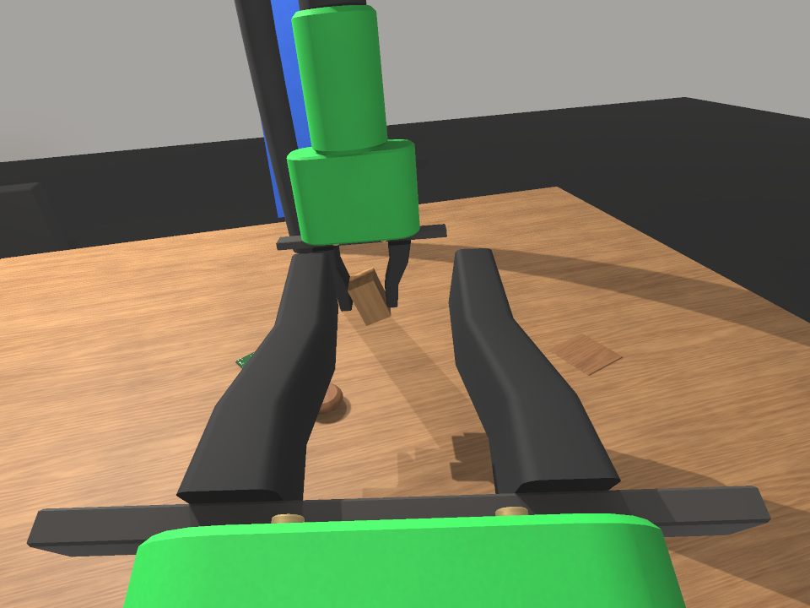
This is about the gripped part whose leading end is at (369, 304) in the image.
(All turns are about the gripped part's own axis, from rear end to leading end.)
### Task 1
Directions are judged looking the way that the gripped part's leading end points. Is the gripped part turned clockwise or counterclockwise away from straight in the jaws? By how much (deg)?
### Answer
18 degrees clockwise
